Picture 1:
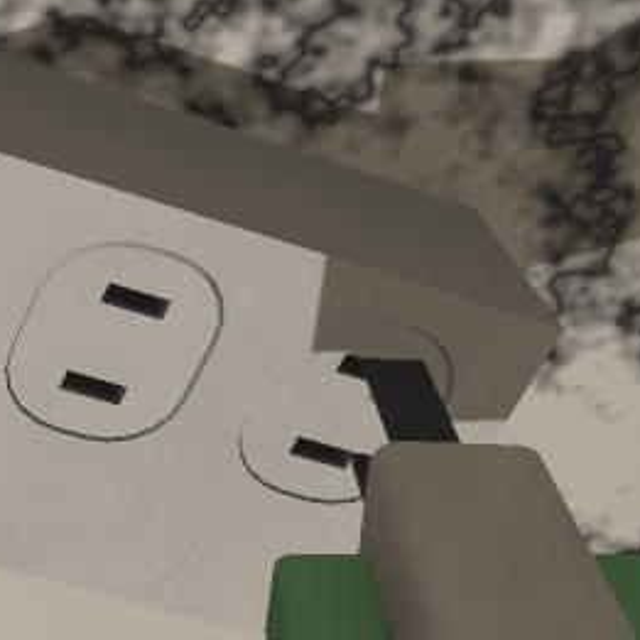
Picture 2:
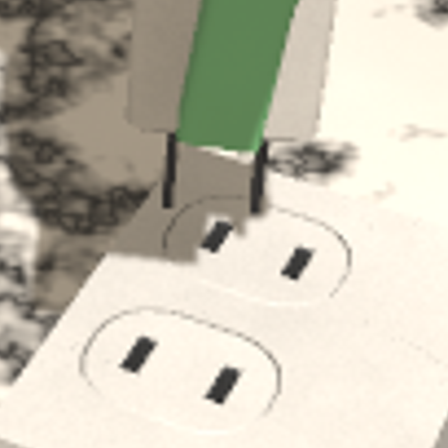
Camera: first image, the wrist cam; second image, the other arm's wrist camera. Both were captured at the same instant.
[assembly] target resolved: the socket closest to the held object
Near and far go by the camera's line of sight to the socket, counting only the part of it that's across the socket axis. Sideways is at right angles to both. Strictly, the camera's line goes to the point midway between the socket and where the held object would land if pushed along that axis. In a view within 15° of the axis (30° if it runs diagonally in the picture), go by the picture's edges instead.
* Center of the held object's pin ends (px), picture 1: [385, 410]
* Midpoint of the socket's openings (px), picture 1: [345, 412]
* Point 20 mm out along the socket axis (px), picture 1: [409, 562]
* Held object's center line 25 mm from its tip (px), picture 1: [465, 621]
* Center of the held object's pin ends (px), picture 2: [211, 198]
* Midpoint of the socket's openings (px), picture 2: [257, 249]
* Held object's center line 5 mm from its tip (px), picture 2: [214, 172]
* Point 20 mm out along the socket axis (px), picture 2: [273, 139]
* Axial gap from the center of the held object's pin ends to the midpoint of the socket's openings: 7.8 mm
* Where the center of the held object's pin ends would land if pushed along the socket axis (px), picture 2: [206, 239]
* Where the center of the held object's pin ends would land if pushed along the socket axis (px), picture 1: [362, 360]
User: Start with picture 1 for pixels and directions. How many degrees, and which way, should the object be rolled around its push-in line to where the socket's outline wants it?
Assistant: 21° clockwise.
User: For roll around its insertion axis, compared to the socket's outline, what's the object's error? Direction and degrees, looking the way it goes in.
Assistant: Counterclockwise 21°
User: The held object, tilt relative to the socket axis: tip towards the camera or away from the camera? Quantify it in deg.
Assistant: Away, 3 degrees
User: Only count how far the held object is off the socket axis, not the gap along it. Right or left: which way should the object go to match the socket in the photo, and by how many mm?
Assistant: Left, 4.2 mm
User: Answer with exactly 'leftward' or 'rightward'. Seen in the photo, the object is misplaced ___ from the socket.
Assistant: rightward
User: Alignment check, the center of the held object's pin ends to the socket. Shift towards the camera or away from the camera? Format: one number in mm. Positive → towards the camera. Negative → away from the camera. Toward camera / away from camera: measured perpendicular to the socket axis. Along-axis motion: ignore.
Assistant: -6.4
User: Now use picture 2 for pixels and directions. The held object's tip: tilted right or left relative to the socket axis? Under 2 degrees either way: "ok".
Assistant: ok
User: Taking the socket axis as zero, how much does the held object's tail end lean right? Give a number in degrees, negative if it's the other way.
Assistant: -1
